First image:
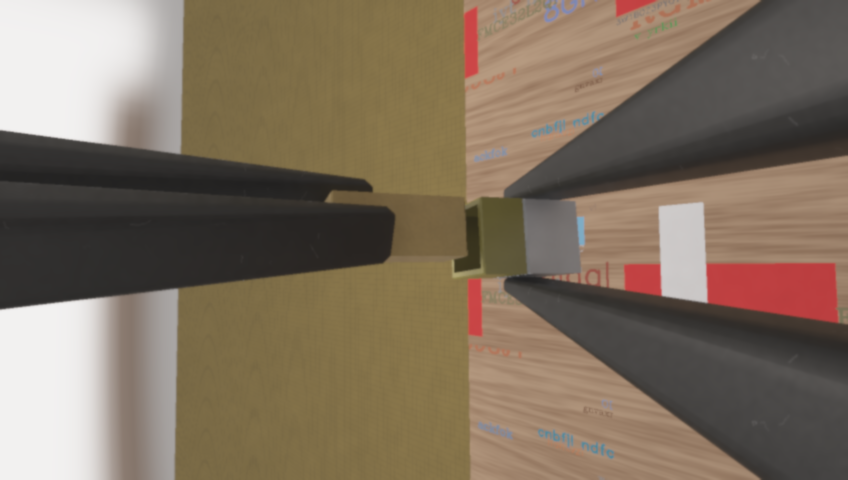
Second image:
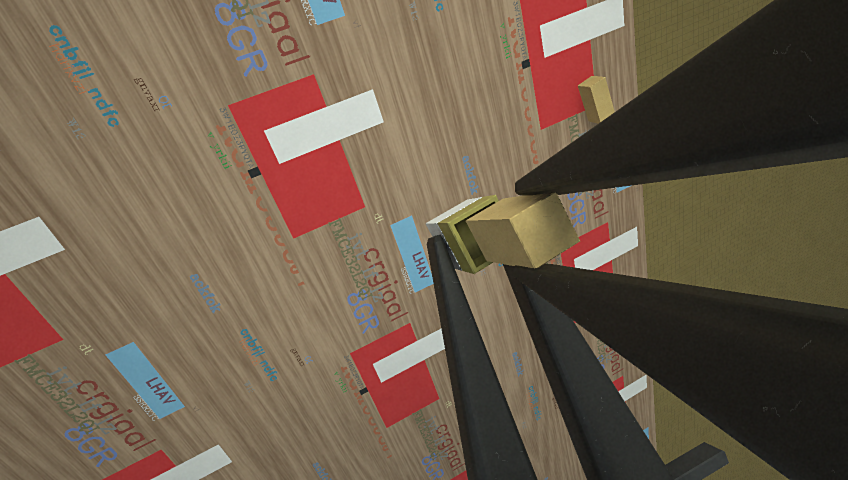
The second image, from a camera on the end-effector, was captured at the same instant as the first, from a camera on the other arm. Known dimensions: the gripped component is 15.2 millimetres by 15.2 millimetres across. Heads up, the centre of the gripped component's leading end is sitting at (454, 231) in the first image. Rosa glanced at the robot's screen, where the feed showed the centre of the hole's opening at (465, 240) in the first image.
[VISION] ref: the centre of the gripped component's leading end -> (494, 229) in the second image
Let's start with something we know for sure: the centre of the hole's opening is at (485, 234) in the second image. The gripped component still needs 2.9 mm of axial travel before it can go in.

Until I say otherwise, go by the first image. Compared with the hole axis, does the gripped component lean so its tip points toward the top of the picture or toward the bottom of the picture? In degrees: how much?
0°

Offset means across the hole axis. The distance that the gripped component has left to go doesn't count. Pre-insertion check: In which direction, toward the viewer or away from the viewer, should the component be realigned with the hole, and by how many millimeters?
Toward the viewer, 1 mm

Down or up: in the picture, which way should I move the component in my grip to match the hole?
down

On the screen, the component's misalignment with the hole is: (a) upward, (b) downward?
(a) upward

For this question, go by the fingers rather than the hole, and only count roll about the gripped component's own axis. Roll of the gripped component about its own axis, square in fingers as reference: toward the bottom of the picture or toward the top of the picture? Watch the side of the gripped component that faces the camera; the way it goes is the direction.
Up
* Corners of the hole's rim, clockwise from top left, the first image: (451, 215), (477, 203), (480, 268), (454, 273)
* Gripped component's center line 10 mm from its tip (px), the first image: (419, 230)
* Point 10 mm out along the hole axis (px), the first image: (430, 239)
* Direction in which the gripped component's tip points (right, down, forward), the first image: [0.94, 0.01, 0.35]
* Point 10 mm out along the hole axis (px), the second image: (497, 234)
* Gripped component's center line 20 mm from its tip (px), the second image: (521, 230)
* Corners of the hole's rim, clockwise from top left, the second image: (453, 224), (494, 201), (516, 243), (476, 267)
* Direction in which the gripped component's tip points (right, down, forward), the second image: [-0.25, -0.03, 0.97]
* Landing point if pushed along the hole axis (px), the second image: (491, 229)
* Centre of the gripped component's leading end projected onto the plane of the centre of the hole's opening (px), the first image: (464, 231)

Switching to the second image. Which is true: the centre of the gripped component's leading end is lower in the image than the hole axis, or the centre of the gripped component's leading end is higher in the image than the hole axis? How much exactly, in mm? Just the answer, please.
2 mm higher

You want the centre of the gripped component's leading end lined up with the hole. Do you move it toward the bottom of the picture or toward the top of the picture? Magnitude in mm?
2 mm down
